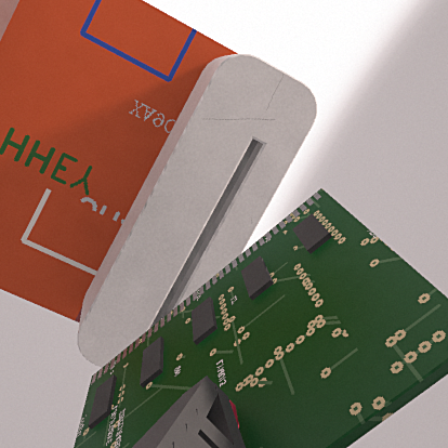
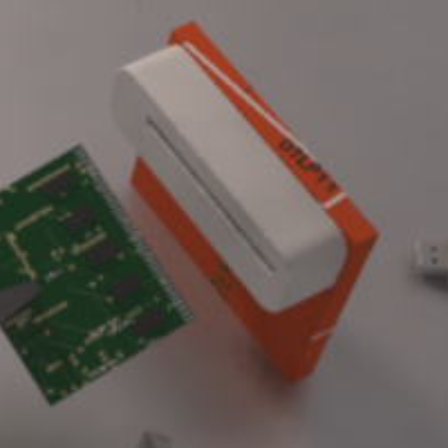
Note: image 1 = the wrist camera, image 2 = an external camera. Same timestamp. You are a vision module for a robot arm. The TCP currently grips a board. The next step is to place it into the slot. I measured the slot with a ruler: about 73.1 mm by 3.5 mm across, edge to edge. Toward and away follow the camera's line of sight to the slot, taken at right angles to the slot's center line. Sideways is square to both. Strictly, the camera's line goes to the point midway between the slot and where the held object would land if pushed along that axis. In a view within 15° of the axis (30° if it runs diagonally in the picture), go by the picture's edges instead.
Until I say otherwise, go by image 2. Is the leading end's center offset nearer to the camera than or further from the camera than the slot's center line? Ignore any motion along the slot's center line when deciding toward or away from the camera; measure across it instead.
Further

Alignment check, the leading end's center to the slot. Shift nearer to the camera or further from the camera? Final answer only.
Nearer
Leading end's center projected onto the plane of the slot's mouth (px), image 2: (205, 198)
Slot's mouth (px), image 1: (198, 251)
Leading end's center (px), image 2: (137, 230)
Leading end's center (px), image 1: (204, 287)
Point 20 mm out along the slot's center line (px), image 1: (210, 279)
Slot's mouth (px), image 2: (207, 193)
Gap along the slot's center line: 28.4 mm

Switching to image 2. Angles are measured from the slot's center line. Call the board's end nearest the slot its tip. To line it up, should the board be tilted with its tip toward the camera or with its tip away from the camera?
Tilt it 2.1° with its tip away from the camera.

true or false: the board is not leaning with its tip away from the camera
true

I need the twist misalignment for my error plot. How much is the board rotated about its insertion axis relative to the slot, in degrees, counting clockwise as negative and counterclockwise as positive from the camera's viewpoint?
-20.5°
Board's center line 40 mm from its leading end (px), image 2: (42, 286)

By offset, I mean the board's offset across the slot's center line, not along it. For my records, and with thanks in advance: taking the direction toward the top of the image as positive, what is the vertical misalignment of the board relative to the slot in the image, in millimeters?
-1.3 mm

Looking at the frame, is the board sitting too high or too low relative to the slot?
Too low
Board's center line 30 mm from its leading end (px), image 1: (215, 364)
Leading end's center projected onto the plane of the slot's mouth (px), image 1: (188, 246)
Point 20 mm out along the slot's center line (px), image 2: (159, 215)
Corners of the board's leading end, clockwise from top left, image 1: (96, 371), (316, 191), (320, 196), (100, 376)
